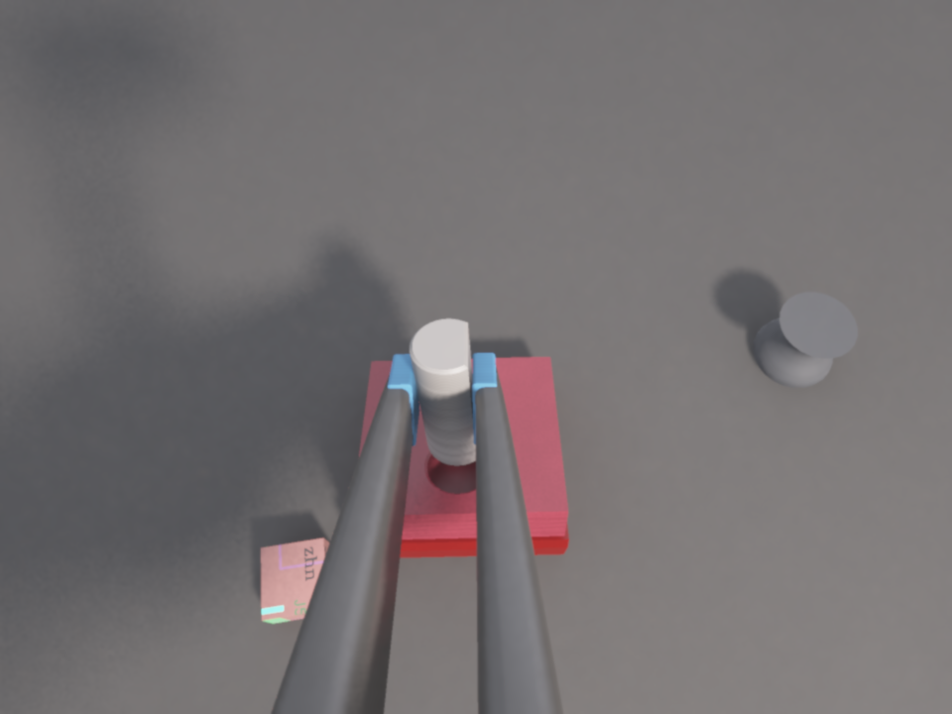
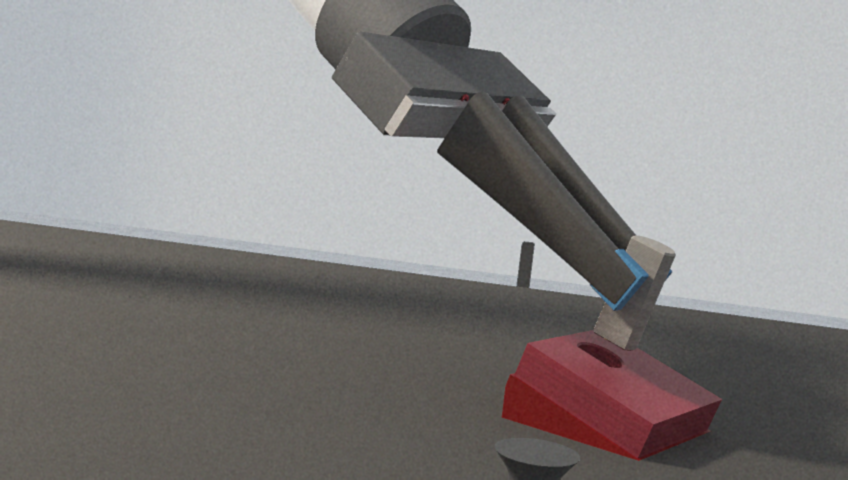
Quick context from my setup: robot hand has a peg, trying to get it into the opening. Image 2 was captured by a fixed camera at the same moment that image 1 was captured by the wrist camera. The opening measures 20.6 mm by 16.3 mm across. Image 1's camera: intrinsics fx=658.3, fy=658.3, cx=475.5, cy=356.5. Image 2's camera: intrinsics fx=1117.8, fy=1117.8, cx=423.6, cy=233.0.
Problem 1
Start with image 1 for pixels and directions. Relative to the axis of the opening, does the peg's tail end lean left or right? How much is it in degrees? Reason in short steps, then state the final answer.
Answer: Tip at (458, 439)
30 mm back along its center line: (451, 381)
If it were straight, that would be at (453, 378)
The difference has a component of 2.9 px left
At about 3.51 px/mm, that's 2.9 / 3.51 = 0.8 mm
Its tail end leans asin(0.8 / 30) = 2° that way, so its tip points right
=> 2 degrees left

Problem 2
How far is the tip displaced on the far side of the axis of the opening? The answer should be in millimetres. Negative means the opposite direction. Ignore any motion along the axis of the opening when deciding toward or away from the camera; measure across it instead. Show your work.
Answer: Image 1: tip at (458, 439), opening at (458, 464)
Image 2: tip at (614, 340), opening at (600, 354)
Let g be the gap along the axis, d the offset away from image 1's camera, and s the offset to the right in image 1
s ≈ 0.7 mm
In image 1 it looks 7.8 mm out along the axis: 0.55 g + 0.84 d = 7.8
In image 2 it looks 8.0 mm out along the axis: 0.94 g - 0.11 d - 0.31 s = 8.0
Solving: g = 9.1 mm, d = 3.3 mm
=> 3.3

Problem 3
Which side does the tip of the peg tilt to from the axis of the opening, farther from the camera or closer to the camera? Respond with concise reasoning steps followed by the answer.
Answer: If it were straight, the peg would be seen about 35° from end-on
It's seen about 34° from end-on
Its tail end leans 35 - 34 = 1° closer to the camera, so its tip points farther from the camera
=> farther
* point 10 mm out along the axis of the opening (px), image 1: (456, 447)
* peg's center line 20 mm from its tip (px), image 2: (631, 299)
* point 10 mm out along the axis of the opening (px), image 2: (609, 334)
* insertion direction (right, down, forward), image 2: [-0.33, 0.90, 0.29]
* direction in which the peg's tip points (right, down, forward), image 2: [-0.33, 0.91, 0.26]
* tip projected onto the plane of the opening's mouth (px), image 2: (606, 358)
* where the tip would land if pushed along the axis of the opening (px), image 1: (460, 455)
